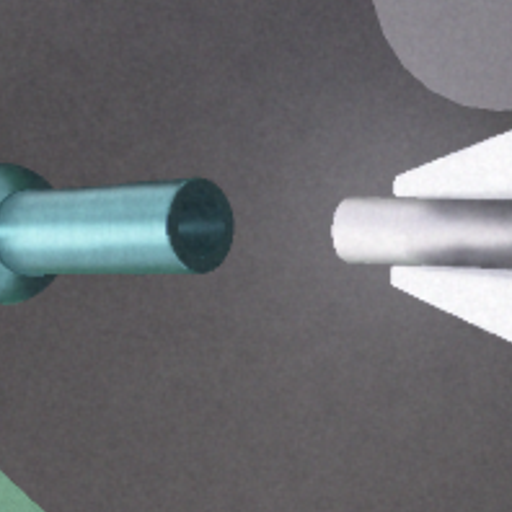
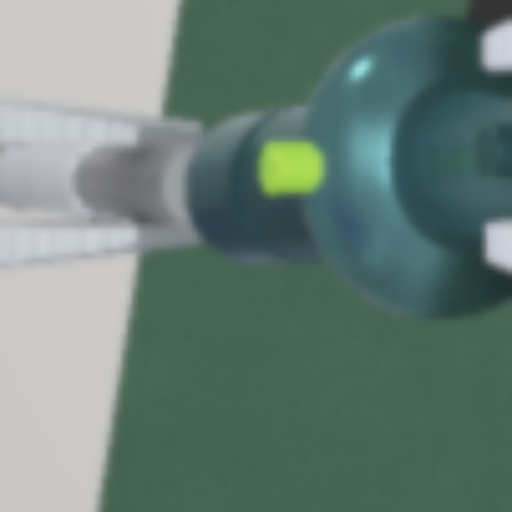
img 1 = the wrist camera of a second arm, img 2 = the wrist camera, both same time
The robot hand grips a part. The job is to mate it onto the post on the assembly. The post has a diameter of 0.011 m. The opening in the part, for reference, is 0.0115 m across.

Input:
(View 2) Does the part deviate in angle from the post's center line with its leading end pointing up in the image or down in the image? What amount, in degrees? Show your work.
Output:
Leading end at (255, 188)
50 mm back along its center line: (433, 167)
If it were straight, that would be at (400, 197)
The difference has a component of 29.2 px up in the image
At about 10.58 px/mm, that's 29.2 / 10.58 = 2.8 mm
Its tail end leans asin(2.8 / 50) = 3° that way, so its leading end points down in the image
=> Down, 3 degrees

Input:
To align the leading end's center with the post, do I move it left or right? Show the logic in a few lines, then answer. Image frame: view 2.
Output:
Leading end at (255, 188), post at (205, 186)
Gap along the axis ≈ 29.7 mm
Pushed straight on, it lands at (193, 185)
Its miss has a component of 12.1 px left
Scale that way ≈ 7.71 px/mm
Offset = 12.1 / 7.71 = 1.6 mm
=> Right

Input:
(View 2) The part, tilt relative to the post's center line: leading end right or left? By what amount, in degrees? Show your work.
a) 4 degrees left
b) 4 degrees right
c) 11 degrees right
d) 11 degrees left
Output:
Leading end at (255, 188)
50 mm back along its center line: (433, 167)
If it were straight, that would be at (400, 197)
The difference has a component of 33.8 px right
At about 10.02 px/mm, that's 33.8 / 10.02 = 3.4 mm
Its tail end leans asin(3.4 / 50) = 4° that way, so its leading end points left
=> a
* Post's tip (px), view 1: (350, 229)
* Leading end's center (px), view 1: (202, 225)
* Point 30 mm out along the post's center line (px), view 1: (206, 225)
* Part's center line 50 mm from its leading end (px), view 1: (13, 233)
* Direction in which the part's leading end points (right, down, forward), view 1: [0.89, -0.03, -0.46]
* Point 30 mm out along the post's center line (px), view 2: (269, 189)
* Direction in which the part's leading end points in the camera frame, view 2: [-0.52, 0.09, 0.85]
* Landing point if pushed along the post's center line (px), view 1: (345, 230)
